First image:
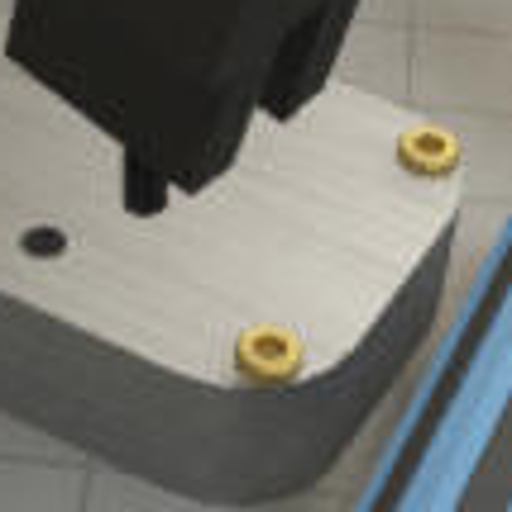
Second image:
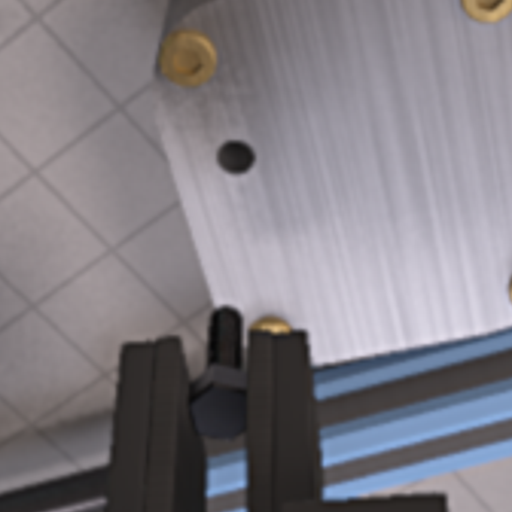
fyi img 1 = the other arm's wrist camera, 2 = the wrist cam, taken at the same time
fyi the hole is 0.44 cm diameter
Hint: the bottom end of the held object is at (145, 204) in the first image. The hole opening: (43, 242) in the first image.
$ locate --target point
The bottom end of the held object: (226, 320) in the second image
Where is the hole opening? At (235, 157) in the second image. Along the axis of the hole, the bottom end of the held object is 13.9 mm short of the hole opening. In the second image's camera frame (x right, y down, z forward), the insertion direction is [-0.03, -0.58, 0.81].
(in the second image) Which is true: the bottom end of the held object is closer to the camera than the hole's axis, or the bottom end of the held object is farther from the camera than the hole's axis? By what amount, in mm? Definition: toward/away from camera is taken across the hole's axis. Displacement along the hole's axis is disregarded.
13 mm farther
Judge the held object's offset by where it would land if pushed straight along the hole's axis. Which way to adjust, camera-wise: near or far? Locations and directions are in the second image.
Near.
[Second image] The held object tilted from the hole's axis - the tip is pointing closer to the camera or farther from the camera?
Farther
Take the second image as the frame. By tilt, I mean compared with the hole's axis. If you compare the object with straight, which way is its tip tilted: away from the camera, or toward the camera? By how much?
Away from the camera, 6 degrees
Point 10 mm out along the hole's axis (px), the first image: (46, 161)
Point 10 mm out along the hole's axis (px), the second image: (232, 199)
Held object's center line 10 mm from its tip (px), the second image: (224, 364)
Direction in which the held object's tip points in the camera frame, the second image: [-0.05, -0.49, 0.87]
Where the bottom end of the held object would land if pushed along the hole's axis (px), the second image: (231, 255)
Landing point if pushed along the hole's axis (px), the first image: (137, 318)
